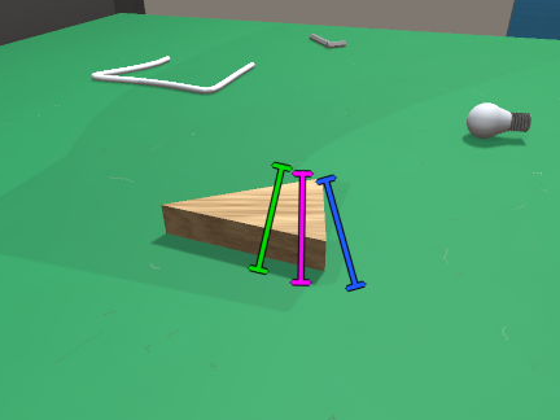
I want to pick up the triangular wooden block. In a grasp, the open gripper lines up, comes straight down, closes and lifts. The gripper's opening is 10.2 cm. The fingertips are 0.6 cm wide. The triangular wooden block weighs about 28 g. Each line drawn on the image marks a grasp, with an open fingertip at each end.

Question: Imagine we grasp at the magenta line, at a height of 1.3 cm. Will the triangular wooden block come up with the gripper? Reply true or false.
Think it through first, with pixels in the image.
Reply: Open fingertips: (300, 282) and (302, 173)
Way in: clear.
The fingers overlap it by 0.4 cm from their tips.
Width at the pads: 5.6 cm
Once gripped, the pads press on it about 20° from head-on.
Weight: about 28 g
Center of mass: (269, 220), 1.7 cm horizontally from the middle of where it's gripped
The pads can hold that.
Answer: true
